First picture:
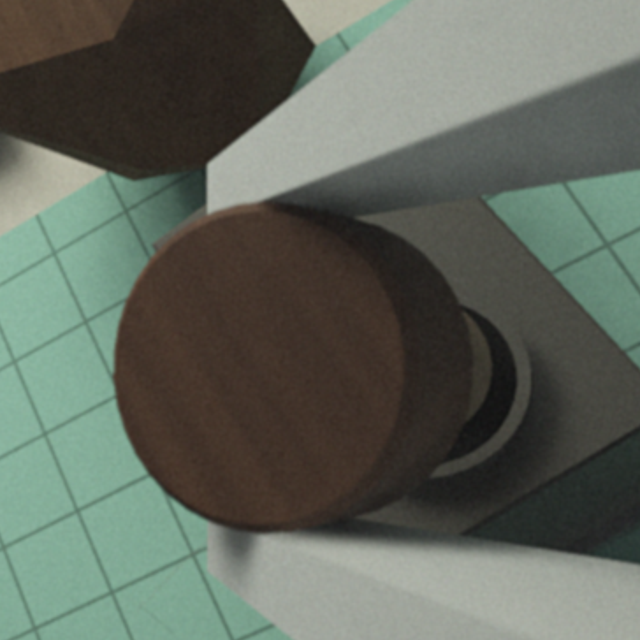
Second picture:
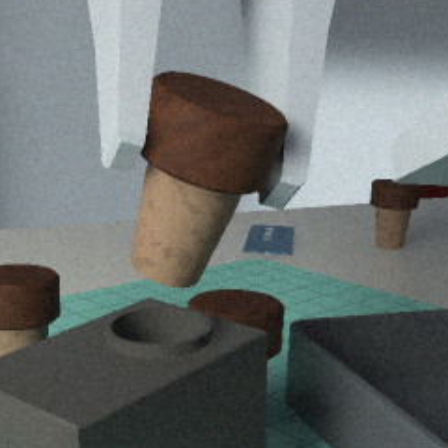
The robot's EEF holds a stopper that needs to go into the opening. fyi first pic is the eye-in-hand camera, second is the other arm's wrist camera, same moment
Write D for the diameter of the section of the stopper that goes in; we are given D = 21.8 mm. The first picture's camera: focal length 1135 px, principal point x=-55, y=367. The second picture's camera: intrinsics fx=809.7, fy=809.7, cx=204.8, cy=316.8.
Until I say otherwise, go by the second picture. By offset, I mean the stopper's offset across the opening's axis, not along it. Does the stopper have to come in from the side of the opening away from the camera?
Yes
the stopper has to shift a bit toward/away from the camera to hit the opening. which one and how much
toward, 1.8 mm
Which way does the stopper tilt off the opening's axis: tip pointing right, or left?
Left
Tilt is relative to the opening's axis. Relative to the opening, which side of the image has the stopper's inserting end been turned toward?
Left
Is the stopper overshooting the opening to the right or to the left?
right
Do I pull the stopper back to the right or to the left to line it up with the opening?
left
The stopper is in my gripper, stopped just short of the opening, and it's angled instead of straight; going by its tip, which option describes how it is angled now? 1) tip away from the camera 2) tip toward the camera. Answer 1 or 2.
1
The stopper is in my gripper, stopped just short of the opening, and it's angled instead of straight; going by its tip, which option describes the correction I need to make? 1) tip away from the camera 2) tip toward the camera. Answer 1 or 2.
2
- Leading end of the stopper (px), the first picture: x=415, y=367
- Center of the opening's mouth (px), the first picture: x=419, y=380
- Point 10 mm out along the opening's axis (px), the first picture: x=408, y=357
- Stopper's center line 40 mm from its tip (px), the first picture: x=257, y=367
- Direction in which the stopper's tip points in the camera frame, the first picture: [0.67, 0.00, 0.74]
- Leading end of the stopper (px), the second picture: x=165, y=268
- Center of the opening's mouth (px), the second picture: x=158, y=324
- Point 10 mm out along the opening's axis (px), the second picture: x=156, y=284
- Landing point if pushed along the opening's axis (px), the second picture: x=166, y=321
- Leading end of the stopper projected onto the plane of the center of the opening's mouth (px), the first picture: x=430, y=398
